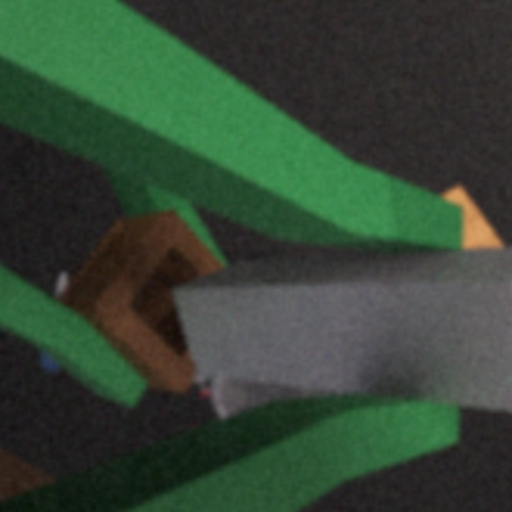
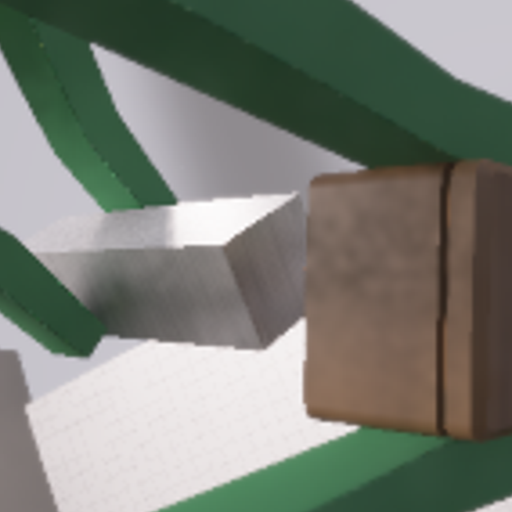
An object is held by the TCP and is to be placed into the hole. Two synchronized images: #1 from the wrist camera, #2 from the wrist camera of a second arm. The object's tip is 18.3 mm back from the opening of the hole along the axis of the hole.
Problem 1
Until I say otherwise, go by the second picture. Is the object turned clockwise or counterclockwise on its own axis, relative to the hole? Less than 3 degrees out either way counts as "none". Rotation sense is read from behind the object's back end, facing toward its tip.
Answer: Clockwise

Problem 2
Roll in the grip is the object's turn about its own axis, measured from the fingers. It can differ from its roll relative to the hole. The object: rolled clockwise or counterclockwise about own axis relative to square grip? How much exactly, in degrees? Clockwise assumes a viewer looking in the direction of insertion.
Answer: Counterclockwise, 21 degrees
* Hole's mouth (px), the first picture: [176, 301]
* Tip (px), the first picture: [218, 316]
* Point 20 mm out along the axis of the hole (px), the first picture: [233, 301]
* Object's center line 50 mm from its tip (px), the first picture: [432, 321]
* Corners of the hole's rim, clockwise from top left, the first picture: [173, 244], [221, 297], [181, 358], [127, 306]
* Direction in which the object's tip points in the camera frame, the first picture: [-0.79, -0.03, 0.62]
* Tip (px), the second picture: [281, 270]
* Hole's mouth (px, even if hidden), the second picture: [380, 298]
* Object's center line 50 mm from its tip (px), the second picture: [96, 272]
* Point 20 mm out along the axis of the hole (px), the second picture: [272, 296]
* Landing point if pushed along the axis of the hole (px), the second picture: [381, 270]
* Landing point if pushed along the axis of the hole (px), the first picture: [167, 315]
